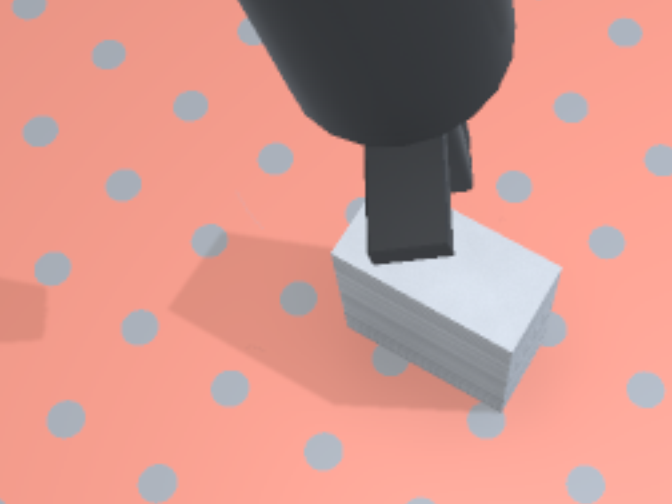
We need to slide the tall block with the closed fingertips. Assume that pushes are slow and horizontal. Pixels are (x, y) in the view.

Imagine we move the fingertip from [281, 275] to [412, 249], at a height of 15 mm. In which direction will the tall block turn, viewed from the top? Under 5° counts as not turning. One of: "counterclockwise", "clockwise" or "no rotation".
clockwise

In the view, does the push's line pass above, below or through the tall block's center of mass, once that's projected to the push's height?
Above it

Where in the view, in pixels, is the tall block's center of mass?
[446, 299]
